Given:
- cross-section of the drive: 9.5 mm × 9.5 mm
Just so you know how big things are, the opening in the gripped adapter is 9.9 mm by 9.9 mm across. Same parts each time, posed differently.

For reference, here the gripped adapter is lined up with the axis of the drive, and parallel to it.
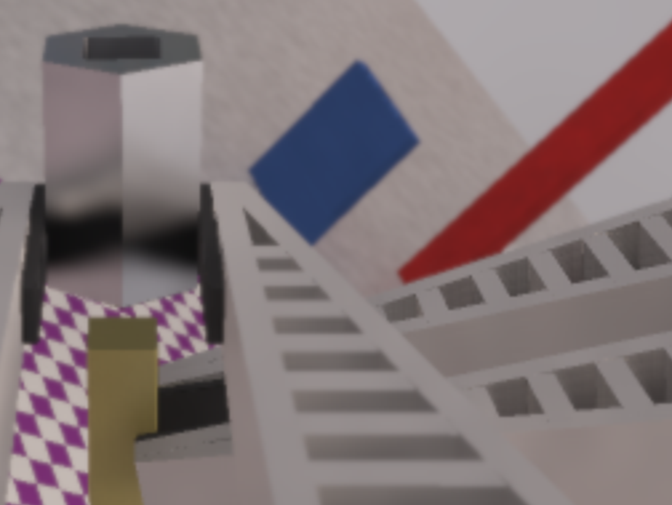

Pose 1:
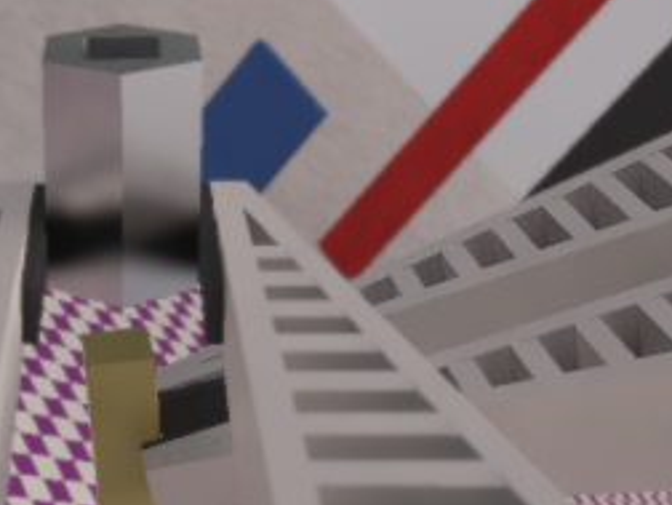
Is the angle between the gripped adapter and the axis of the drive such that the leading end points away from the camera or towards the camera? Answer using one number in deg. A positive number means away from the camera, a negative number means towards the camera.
0
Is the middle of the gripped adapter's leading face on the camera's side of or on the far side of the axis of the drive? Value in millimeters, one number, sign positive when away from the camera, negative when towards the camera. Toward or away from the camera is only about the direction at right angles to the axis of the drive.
-2.5
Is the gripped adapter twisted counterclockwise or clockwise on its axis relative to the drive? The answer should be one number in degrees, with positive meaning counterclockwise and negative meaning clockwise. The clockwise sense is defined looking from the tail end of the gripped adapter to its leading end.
-6
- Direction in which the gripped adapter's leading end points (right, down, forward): [0.02, 0.93, 0.38]

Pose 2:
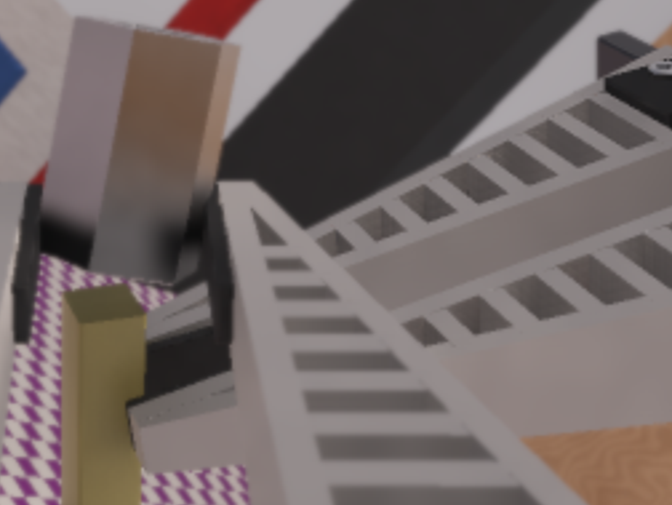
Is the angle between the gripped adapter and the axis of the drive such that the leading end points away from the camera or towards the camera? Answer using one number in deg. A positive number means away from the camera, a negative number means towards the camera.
-16
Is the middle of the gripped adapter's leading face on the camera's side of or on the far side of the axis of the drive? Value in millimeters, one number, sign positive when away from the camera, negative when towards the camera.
-3.0
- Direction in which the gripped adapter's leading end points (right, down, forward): [-0.18, 0.97, 0.16]

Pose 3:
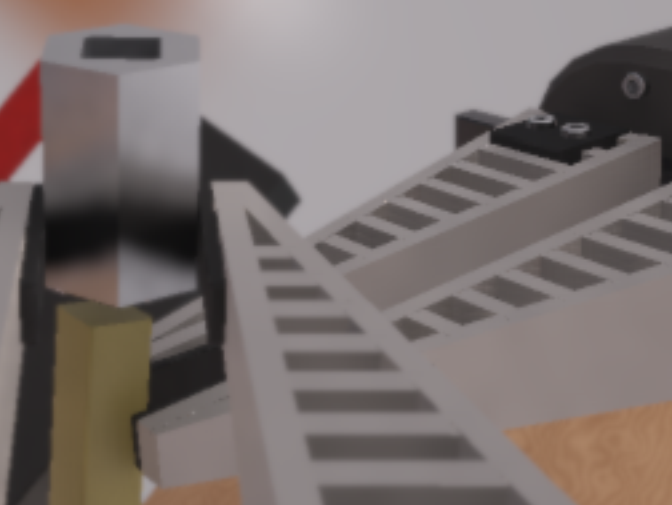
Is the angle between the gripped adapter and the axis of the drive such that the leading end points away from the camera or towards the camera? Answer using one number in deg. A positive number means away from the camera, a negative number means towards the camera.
+9
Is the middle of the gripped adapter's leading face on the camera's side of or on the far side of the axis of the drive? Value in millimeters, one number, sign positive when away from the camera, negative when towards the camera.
+3.0
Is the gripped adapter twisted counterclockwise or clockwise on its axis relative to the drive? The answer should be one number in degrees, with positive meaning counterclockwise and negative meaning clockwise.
-32
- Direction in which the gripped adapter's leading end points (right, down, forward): [0.02, 0.93, 0.38]

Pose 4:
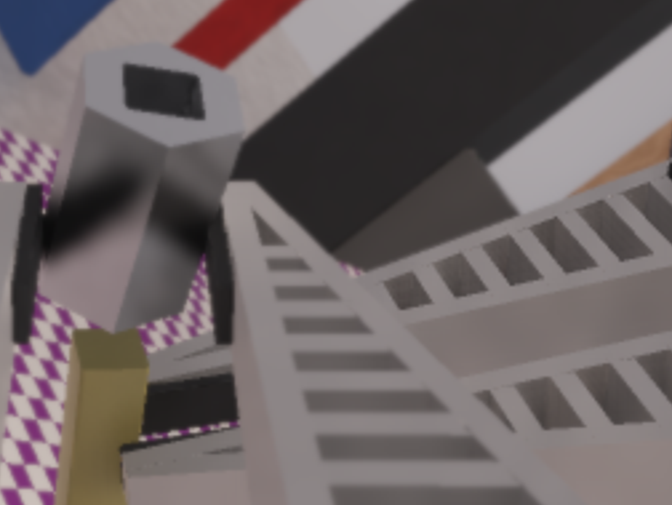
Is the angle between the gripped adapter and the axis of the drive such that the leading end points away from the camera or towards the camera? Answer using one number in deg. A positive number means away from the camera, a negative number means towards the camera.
+8
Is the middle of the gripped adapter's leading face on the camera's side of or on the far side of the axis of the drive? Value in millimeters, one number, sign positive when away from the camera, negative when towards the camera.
+1.8
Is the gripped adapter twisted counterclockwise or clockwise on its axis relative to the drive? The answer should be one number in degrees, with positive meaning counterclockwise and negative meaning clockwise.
-6
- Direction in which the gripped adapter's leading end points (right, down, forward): [-0.19, 0.76, 0.62]

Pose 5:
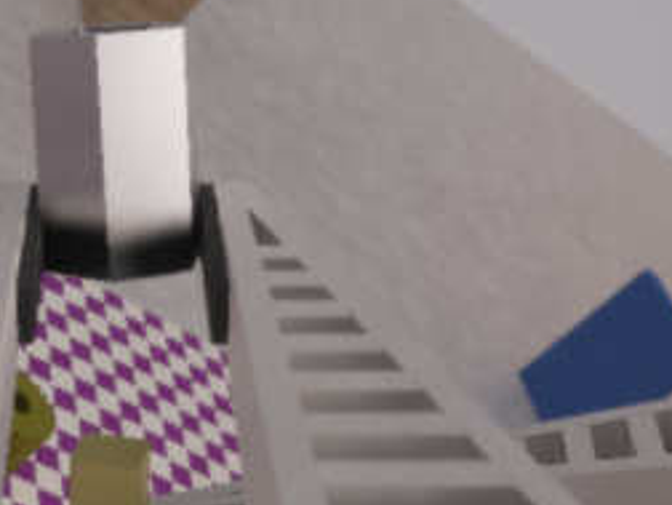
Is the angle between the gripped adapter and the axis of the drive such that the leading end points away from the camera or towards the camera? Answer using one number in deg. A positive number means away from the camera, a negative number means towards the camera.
-5
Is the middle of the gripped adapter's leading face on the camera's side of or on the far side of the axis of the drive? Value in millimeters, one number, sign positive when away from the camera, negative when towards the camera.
+1.4
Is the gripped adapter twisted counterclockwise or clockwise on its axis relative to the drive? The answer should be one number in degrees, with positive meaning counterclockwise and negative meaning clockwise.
+4
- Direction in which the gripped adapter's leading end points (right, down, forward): [0.06, 0.98, 0.18]

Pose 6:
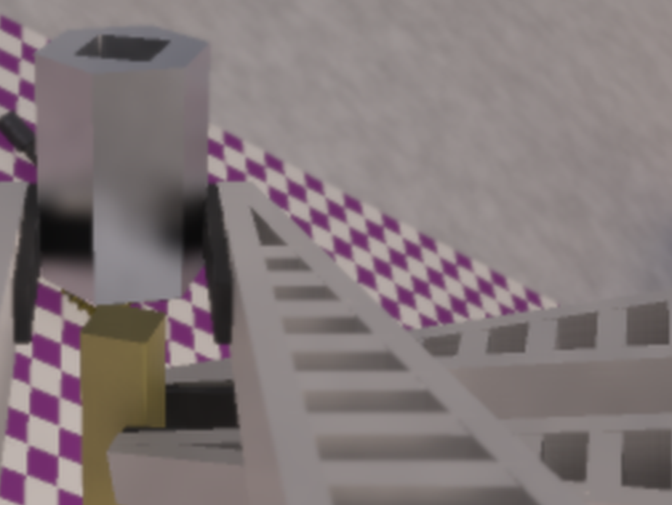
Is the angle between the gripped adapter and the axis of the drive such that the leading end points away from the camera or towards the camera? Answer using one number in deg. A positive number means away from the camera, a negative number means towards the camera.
0
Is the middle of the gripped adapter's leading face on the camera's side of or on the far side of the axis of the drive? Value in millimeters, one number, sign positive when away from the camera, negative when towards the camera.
-0.1
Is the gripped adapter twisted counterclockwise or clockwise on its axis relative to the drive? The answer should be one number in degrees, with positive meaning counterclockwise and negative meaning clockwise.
0
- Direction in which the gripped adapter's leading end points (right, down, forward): [0.02, 0.93, 0.38]
